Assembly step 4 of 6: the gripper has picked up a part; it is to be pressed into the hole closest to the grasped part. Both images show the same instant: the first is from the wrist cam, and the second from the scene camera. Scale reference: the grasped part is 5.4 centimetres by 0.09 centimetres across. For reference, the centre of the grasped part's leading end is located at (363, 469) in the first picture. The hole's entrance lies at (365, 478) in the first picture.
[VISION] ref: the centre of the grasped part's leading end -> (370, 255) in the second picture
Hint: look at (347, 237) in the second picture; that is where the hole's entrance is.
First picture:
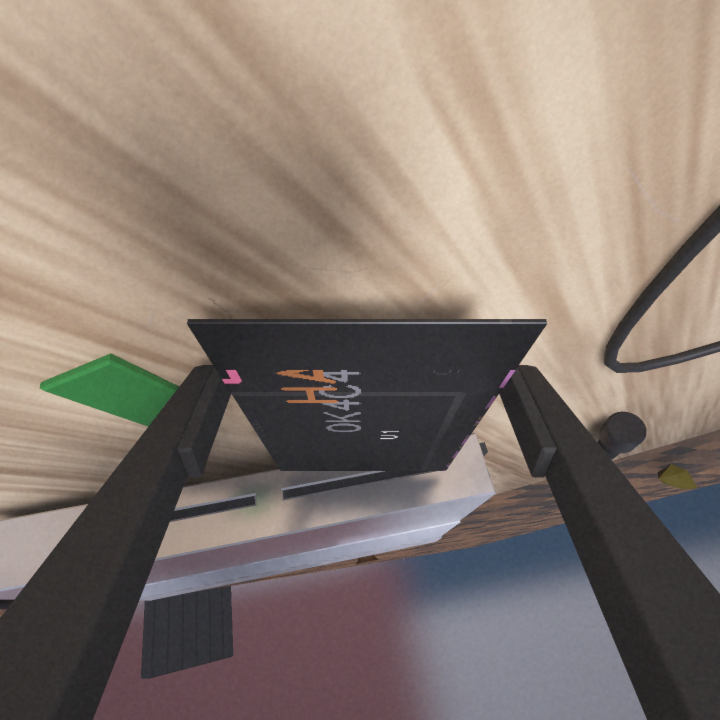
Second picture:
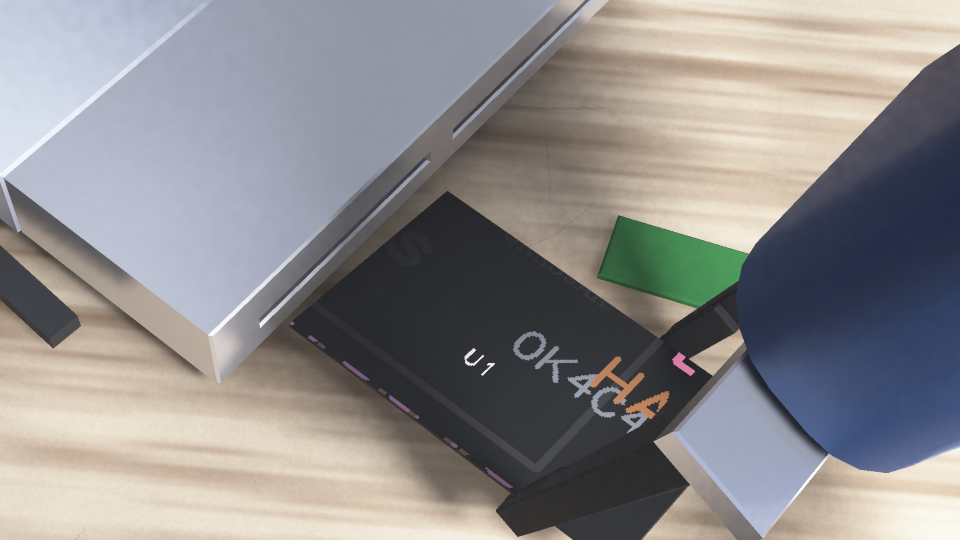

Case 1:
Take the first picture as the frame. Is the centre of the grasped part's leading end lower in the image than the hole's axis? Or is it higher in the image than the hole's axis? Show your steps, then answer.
Tip at (363, 469), hole at (365, 478)
Gap along the axis ≈ 6.3 mm
Pushed straight in, it lands at (363, 474)
Its miss has a component of 4.3 px toward the top of the picture
Scale that way ≈ 2.97 px/mm
Offset = 4.3 / 2.97 = 1.4 mm
Final answer: Higher
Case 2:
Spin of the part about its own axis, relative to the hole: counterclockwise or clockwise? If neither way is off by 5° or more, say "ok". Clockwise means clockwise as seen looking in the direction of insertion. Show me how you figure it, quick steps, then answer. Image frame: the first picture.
Across its tip, its midline runs from (284, 469) to (441, 469)
Matched to the hole, that would run from (284, 484) to (438, 455)
So it's rolled about 11° clockwise
Final answer: Clockwise
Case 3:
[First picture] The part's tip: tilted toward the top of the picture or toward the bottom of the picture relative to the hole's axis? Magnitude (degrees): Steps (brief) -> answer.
Tip at (363, 469)
50 mm back along its center line: (364, 411)
If it were straight, that would be at (364, 411)
The difference has a component of 0.0 px toward the bottom of the picture
At about 4.17 px/mm, that's 0.0 / 4.17 = 0.0 mm
Its back end leans asin(0.0 / 50) = 0° that way
Final answer: 0°
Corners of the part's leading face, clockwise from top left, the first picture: (284, 468), (441, 468), (441, 470), (284, 470)
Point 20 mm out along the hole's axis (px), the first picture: (365, 462)
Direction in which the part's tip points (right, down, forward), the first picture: [0.00, 0.49, 0.87]
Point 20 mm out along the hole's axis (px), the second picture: (417, 287)
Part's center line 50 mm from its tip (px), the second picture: (550, 385)
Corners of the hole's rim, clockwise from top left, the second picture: (260, 318), (428, 154), (428, 161), (261, 324)
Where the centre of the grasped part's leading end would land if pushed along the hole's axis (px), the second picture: (349, 239)
